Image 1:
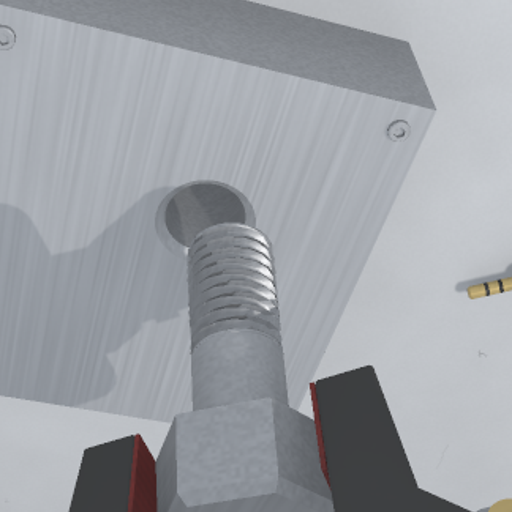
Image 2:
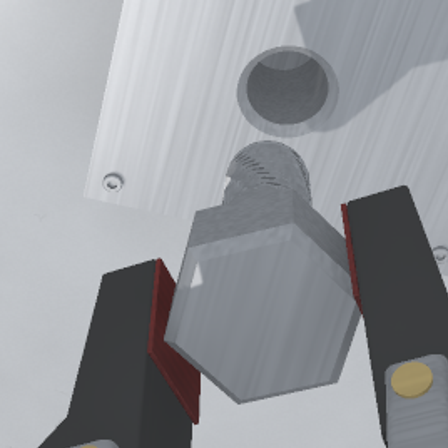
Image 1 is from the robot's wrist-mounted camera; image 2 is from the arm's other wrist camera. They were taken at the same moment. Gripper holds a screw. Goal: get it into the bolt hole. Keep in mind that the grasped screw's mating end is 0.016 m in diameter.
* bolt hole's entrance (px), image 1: [205, 223]
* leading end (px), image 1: [229, 250]
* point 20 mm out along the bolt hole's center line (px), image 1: [206, 283]
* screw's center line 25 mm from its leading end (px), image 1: [237, 360]
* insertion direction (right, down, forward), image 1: [-0.02, -0.68, 0.74]
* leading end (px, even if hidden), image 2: [267, 178]
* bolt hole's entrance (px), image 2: [287, 93]
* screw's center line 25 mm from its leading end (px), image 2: [266, 230]
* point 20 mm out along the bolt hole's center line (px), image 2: [291, 141]
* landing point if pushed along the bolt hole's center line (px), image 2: [266, 127]
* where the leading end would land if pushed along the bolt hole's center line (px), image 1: [226, 190]
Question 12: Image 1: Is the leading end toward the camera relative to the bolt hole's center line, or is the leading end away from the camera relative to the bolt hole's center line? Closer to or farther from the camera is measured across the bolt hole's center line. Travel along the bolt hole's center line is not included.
toward
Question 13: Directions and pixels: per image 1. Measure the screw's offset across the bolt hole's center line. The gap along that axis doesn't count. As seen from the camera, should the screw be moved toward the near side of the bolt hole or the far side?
far
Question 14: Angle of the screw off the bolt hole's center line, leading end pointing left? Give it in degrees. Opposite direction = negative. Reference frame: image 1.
1.1
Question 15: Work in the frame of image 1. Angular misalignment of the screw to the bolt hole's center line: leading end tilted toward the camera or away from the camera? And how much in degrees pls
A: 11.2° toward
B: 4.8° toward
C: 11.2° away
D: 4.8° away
A
